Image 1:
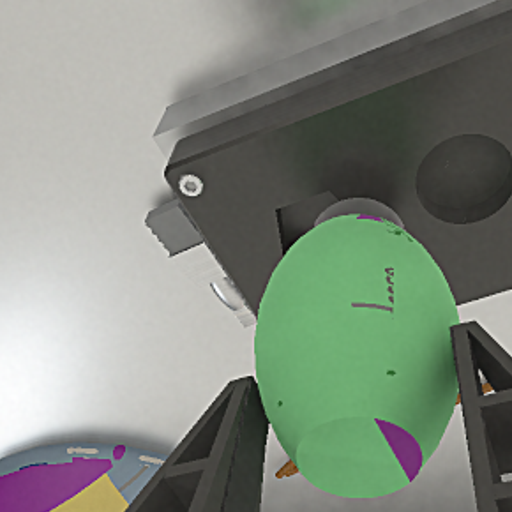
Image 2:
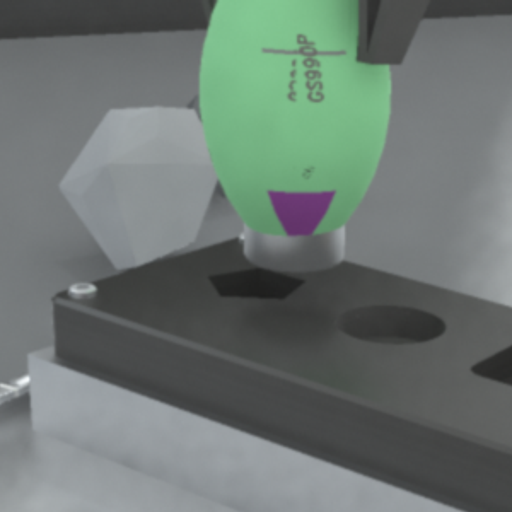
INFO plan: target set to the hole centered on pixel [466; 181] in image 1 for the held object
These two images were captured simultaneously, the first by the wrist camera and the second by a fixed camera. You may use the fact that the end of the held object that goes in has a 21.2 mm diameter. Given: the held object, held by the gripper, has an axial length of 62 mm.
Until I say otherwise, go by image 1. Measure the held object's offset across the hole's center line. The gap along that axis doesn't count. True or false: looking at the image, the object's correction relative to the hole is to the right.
True
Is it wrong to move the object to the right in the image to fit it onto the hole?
No
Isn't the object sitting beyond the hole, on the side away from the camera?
Yes
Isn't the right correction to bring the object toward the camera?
Yes
